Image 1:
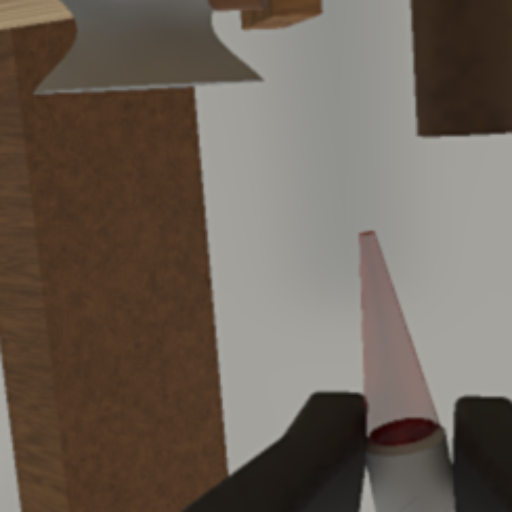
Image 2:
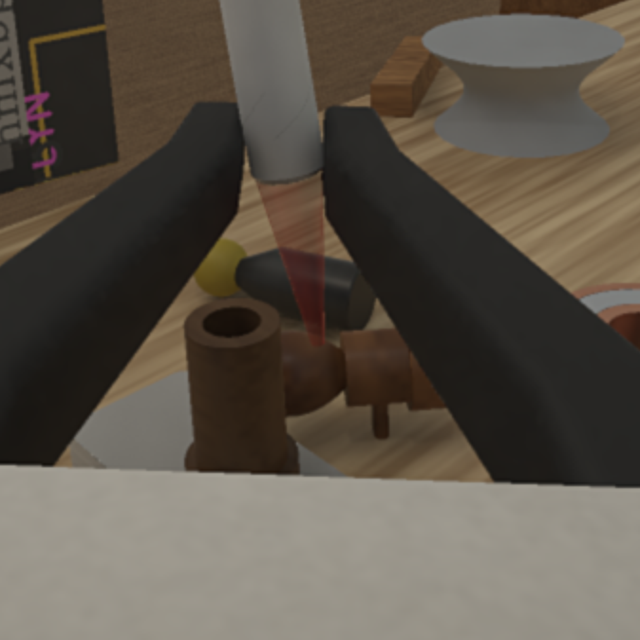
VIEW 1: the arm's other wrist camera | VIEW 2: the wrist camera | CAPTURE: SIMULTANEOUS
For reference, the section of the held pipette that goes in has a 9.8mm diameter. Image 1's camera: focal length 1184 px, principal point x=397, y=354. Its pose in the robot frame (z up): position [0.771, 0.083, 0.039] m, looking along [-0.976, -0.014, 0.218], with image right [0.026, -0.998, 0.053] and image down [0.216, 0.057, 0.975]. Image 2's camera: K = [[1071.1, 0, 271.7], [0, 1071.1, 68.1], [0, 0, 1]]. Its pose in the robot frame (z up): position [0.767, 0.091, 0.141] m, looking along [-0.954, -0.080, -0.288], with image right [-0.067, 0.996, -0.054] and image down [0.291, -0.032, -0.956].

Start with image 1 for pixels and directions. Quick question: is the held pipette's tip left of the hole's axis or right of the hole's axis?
Left
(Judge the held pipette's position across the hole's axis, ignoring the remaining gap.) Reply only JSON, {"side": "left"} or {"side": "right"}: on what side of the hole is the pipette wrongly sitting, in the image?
{"side": "left"}
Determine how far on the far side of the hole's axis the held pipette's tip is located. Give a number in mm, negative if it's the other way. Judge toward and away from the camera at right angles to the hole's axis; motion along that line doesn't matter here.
-25.2
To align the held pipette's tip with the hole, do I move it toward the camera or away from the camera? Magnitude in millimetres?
Away, 25.2 mm
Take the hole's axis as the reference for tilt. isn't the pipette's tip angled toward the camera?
yes
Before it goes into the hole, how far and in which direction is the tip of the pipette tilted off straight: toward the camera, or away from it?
6° toward the camera
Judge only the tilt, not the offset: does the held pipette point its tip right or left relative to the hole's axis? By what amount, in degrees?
Left, 7 deg
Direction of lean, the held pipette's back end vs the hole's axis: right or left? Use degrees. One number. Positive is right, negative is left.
7
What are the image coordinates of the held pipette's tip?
x=366, y=233
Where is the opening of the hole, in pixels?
x=476, y=133
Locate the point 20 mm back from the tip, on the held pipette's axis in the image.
x=394, y=385
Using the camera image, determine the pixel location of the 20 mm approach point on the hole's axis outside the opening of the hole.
x=481, y=273
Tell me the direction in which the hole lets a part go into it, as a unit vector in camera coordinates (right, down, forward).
[-0.05, -0.97, -0.22]
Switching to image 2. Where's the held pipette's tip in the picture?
x=318, y=343
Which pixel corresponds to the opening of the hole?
x=231, y=321
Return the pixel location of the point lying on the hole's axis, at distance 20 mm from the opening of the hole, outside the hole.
x=224, y=216
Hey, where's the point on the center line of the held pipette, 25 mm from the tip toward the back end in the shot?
x=290, y=183
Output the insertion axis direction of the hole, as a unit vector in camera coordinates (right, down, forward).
[0.05, 0.96, 0.29]
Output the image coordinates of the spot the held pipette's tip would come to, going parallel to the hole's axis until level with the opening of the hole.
x=320, y=404
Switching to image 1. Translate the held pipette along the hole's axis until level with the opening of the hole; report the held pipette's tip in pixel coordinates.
x=361, y=147
